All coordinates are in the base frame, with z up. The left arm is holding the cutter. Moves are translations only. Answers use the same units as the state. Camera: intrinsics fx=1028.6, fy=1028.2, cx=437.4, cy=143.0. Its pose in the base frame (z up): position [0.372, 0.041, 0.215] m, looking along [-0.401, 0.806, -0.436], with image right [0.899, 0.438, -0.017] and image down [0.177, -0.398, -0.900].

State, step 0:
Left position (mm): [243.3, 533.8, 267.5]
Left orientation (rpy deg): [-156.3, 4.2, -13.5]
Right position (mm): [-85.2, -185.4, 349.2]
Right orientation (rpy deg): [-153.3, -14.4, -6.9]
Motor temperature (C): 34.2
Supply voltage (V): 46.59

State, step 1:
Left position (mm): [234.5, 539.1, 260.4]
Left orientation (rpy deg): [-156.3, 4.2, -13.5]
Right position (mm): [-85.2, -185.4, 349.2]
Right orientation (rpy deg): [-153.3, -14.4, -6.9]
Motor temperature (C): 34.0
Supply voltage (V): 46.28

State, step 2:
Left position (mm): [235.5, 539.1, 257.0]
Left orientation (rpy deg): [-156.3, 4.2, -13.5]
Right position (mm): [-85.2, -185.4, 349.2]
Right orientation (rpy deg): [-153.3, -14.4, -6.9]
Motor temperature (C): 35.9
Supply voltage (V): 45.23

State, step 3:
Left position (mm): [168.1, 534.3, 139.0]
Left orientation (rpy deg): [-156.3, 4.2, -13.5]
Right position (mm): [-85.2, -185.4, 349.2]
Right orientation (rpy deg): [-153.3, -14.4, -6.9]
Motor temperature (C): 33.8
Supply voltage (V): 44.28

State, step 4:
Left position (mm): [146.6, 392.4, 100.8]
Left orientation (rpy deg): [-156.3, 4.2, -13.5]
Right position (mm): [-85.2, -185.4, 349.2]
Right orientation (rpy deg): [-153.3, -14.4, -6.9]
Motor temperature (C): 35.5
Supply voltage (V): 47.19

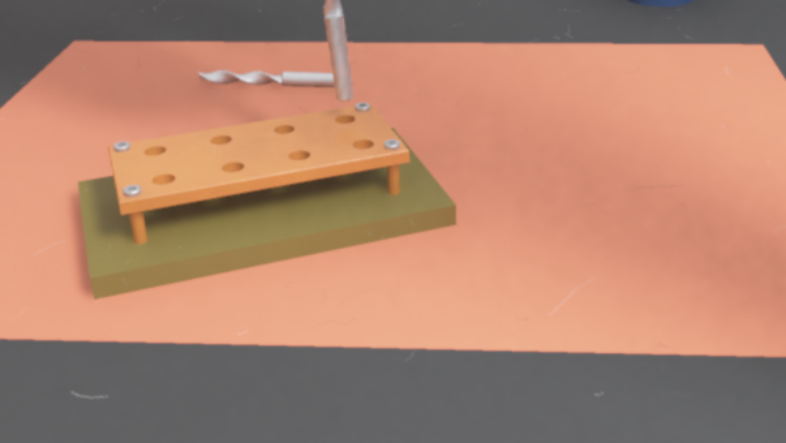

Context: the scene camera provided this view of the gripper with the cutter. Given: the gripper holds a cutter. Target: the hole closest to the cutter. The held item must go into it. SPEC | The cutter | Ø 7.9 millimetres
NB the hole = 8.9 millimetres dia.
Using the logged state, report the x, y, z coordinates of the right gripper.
[-85.2, -185.4, 349.2]
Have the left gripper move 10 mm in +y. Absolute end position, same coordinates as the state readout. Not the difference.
[146.6, 402.4, 100.8]
